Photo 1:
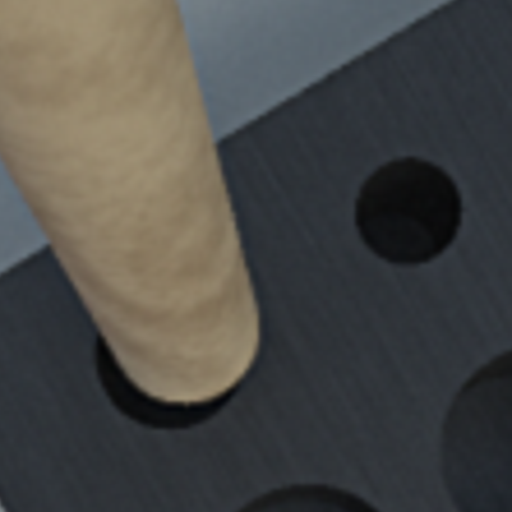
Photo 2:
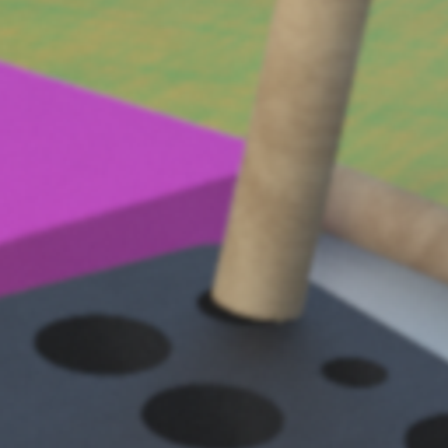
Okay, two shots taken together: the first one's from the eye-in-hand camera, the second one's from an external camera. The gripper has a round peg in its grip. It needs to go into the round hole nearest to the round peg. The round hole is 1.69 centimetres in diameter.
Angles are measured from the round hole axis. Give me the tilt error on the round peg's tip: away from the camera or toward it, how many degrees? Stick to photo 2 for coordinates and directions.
Toward the camera, 6°
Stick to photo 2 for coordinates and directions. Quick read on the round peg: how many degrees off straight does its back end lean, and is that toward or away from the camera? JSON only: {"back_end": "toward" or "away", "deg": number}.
{"back_end": "away", "deg": 6}
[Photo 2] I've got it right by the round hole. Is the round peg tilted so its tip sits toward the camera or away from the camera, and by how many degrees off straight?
Tip toward the camera, 6°
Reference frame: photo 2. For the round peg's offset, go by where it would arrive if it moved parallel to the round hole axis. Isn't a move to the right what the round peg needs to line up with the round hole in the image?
No
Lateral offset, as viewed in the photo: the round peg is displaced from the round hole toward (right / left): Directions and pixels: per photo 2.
Right
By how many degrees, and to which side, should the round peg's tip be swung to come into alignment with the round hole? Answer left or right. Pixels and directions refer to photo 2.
7 degrees, right
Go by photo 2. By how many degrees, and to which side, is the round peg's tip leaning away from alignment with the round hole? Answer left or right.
7 degrees, left
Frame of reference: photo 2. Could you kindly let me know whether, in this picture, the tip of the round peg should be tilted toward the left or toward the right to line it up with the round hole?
The tip should be tilted toward the right.
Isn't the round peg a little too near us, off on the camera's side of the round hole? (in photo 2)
Yes
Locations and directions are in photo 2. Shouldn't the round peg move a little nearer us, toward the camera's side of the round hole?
No
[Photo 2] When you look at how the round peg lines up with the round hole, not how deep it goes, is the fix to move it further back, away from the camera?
Yes
